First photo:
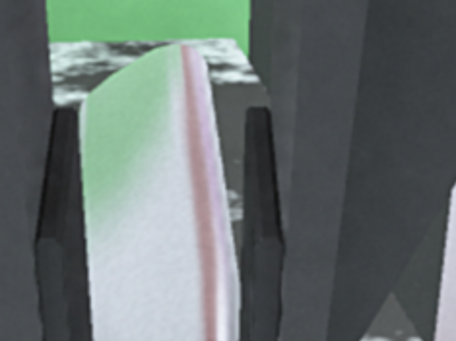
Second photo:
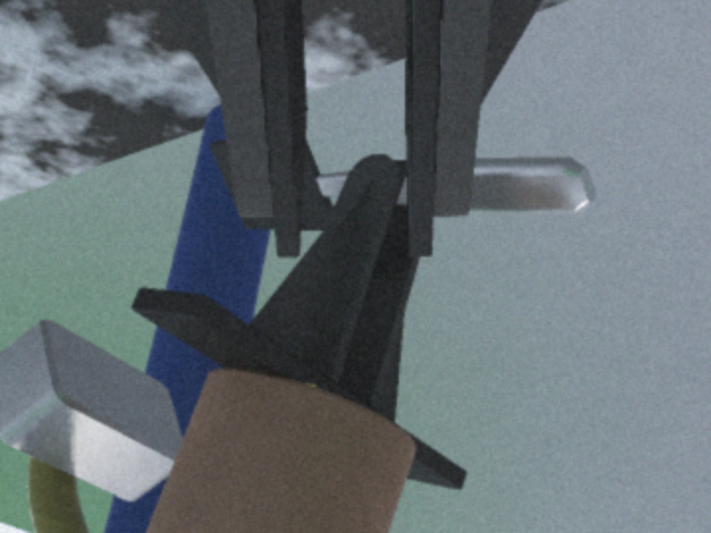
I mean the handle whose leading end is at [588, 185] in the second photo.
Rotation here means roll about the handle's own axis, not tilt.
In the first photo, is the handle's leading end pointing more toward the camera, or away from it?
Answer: Away
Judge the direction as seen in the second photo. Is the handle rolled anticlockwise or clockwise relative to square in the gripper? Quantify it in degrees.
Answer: 31° clockwise
